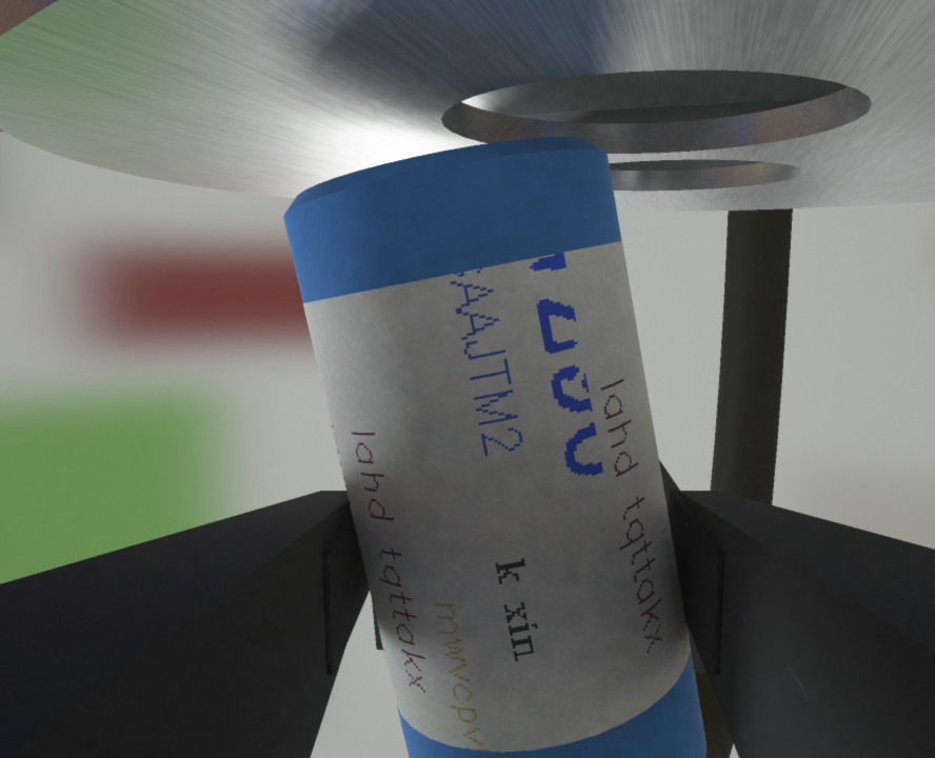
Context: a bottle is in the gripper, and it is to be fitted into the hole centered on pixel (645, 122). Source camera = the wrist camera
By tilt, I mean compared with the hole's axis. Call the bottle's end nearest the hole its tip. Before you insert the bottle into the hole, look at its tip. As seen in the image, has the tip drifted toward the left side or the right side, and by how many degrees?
The left side, 11 degrees
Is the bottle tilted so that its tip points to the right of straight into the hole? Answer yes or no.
no
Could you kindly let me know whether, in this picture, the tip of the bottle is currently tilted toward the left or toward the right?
The tip is tilted toward the left.
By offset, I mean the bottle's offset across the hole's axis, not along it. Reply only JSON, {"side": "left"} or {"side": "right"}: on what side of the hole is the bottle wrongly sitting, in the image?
{"side": "left"}
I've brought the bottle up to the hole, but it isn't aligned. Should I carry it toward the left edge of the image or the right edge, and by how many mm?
The right edge, 28 mm
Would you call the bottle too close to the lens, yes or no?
No
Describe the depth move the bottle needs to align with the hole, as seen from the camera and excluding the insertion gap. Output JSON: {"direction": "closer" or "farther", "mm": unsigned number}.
{"direction": "closer", "mm": 3}
